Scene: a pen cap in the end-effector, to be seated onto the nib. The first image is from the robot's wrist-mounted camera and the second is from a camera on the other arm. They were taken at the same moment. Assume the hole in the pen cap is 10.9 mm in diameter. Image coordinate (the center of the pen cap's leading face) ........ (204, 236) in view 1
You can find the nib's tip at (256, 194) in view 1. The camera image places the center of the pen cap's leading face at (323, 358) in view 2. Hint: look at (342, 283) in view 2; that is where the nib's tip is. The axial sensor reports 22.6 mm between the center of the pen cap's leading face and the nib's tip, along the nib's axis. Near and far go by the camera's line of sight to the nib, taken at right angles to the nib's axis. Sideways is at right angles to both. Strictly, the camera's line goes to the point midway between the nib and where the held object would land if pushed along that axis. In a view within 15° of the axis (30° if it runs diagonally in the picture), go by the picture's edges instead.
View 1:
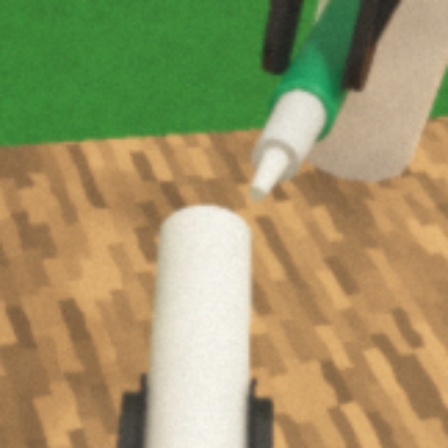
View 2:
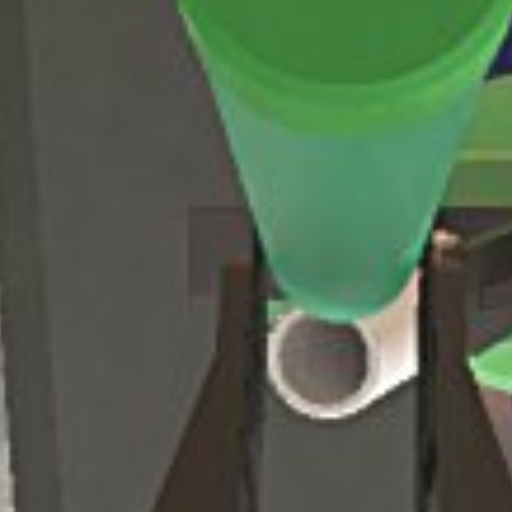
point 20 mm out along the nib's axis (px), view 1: (219, 262)
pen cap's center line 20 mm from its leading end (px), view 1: (199, 347)
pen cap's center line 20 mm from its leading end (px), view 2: (373, 332)
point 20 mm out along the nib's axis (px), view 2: (342, 303)
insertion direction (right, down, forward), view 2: [-0.03, -0.09, -1.00]
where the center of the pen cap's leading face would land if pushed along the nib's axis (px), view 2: (321, 343)
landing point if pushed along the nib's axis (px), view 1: (249, 160)

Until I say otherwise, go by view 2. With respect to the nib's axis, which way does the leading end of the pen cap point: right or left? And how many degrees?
left, 17°

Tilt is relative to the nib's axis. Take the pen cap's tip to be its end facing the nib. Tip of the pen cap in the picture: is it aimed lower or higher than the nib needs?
lower

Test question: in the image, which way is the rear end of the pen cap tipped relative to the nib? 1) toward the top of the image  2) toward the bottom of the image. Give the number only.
1

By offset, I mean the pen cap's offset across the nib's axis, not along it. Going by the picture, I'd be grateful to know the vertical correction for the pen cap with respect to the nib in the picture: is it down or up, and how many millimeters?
Up, 6 mm

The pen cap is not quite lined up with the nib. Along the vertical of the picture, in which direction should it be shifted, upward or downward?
Upward
